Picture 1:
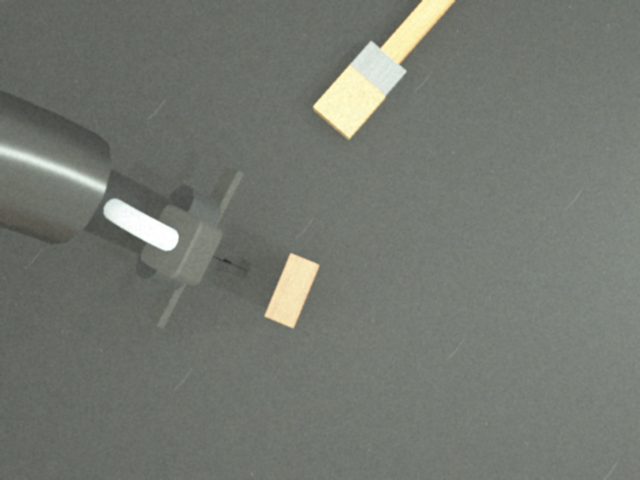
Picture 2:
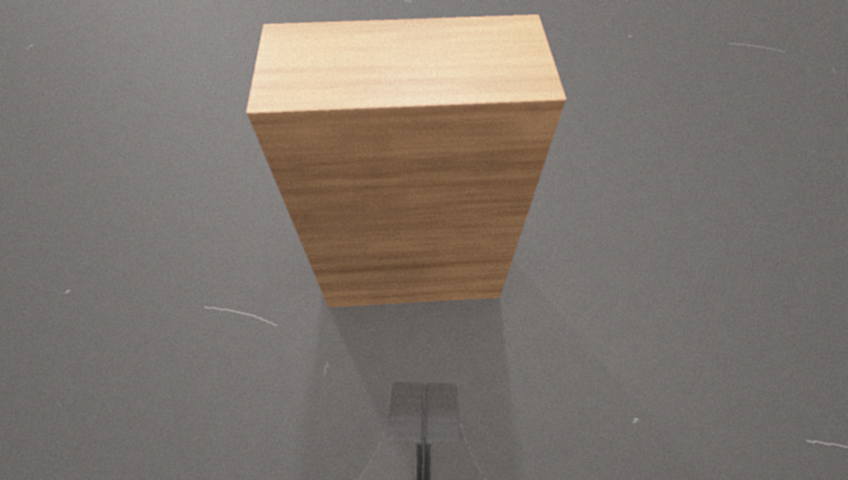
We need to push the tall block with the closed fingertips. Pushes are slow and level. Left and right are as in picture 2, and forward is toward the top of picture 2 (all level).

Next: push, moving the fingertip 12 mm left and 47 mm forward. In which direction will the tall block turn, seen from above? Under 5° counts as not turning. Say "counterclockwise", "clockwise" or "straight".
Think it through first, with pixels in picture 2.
The push goes from [424, 407] to [381, 225].
In picture 2, it goes mostly up.
The center of mass is at [410, 193]. Projected to the push's height, it's at [411, 240].
The push's line passes left of the center of mass.
Pushing up, left of the center of mass, turns it clockwise.
Answer: clockwise
